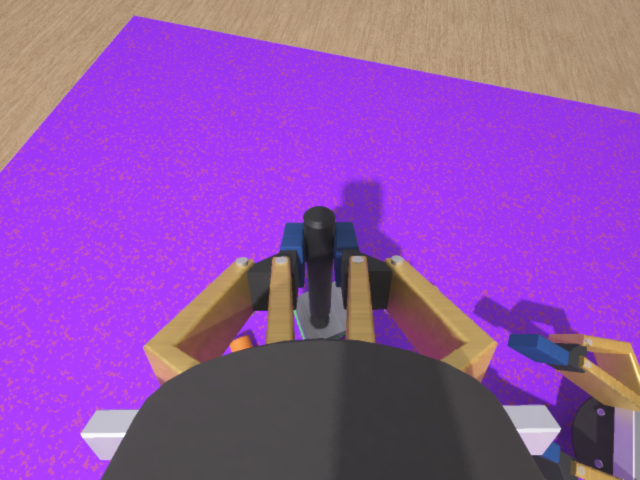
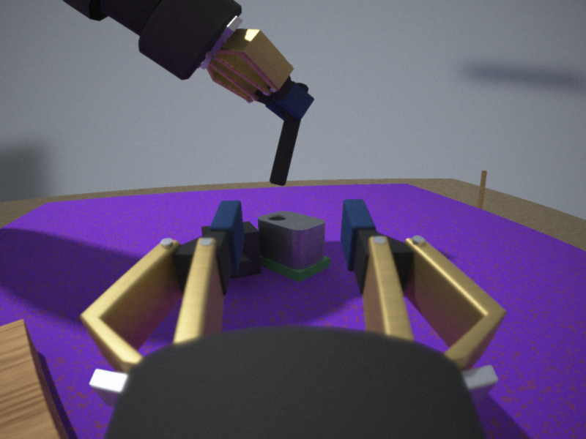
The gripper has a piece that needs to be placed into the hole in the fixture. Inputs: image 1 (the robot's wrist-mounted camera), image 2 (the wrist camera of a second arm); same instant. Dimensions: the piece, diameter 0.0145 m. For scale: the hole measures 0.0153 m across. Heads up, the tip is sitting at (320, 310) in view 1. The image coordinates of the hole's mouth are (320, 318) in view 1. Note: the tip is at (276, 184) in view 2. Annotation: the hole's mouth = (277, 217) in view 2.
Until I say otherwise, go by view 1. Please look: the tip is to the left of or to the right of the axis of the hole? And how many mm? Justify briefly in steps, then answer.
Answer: Tip at (320, 310), hole at (320, 318)
Gap along the axis ≈ 29.2 mm
Pushed straight in, it lands at (317, 317)
Its miss has a component of 2.5 px to the left
Scale that way ≈ 1.27 px/mm
Offset = 2.5 / 1.27 = 2.0 mm
Answer: 2.0 mm left
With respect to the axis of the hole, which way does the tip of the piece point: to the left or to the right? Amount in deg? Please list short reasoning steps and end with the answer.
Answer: Tip at (320, 310)
50 mm back along its center line: (319, 269)
If it were straight, that would be at (326, 293)
The difference has a component of 6.3 px to the left
At about 1.83 px/mm, that's 6.3 / 1.83 = 3.4 mm
Its top leans asin(3.4 / 50) = 4° that way, so its tip points to the right
Answer: 4 deg right
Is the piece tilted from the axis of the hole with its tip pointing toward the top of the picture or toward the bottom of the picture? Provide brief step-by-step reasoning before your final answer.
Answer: Tip at (320, 310)
50 mm back along its center line: (319, 269)
If it were straight, that would be at (326, 293)
The difference has a component of 24.9 px toward the top of the picture
At about 1.78 px/mm, that's 24.9 / 1.78 = 14.0 mm
Its top leans asin(14.0 / 50) = 16° that way, so its tip points toward the bottom of the picture
Answer: Down
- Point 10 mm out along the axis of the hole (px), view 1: (321, 316)
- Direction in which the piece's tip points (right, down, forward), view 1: [0.00, 0.65, 0.76]
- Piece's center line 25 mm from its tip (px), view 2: (283, 156)
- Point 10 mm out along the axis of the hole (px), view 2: (277, 206)
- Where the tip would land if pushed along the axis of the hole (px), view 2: (277, 217)
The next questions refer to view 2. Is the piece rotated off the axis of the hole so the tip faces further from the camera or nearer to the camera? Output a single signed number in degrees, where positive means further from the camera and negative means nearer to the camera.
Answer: -10
